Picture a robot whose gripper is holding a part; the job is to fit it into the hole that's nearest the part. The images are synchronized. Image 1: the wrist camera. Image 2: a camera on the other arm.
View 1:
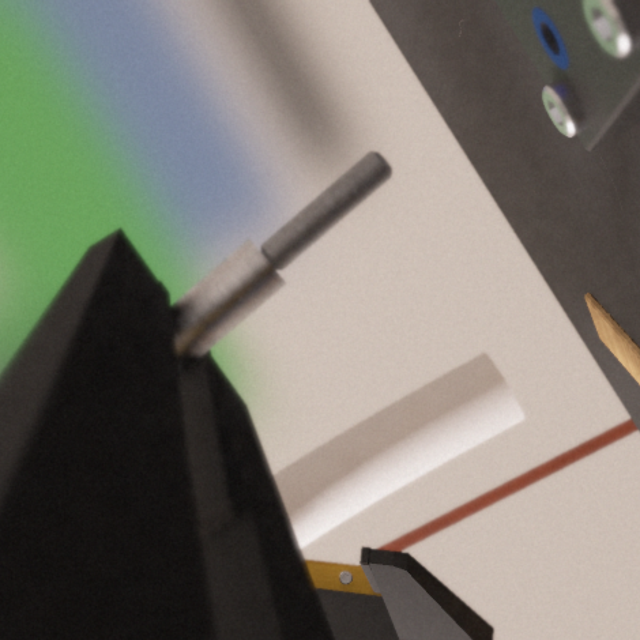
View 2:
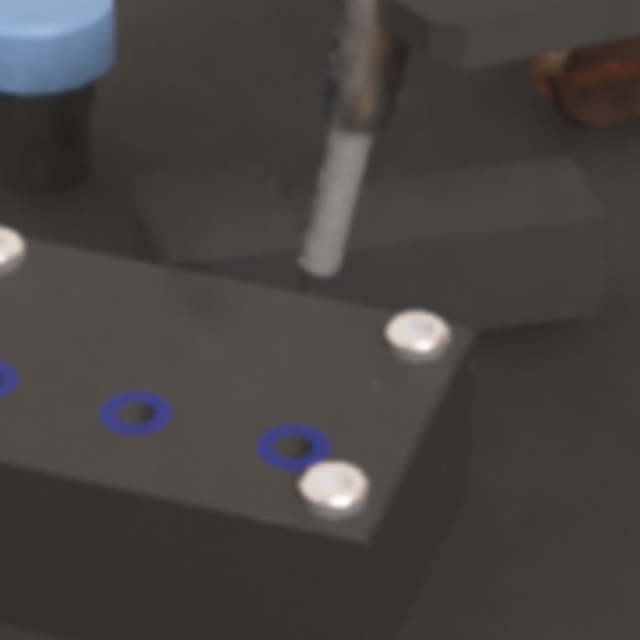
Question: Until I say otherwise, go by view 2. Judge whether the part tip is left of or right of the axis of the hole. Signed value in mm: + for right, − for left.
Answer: 2.4
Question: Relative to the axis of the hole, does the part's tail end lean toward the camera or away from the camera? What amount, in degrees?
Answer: toward, 0.9°
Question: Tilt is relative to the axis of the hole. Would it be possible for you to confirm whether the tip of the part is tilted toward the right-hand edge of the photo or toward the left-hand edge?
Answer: It is tilted toward the left-hand edge.
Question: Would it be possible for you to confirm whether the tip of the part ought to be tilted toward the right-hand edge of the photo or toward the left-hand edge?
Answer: It ought to be tilted toward the right-hand edge.
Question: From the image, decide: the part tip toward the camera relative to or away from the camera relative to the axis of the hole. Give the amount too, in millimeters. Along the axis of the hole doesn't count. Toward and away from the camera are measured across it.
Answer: toward, 0.5 mm
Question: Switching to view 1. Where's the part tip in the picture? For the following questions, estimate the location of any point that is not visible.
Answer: (384, 161)
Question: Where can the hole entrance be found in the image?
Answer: (550, 38)
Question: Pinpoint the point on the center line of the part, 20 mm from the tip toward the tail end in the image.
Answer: (255, 271)
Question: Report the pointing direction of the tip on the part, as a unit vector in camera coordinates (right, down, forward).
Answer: [0.76, -0.64, -0.11]
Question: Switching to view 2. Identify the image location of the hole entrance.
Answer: (293, 447)
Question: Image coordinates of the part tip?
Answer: (317, 268)
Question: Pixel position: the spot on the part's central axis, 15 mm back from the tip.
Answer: (349, 140)
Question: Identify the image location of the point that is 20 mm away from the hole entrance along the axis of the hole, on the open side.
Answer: (293, 288)
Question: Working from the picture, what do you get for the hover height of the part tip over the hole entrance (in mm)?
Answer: 22.7 mm
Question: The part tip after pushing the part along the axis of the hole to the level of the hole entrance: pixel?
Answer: (316, 450)
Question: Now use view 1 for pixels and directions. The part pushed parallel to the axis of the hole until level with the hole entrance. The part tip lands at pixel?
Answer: (561, 55)
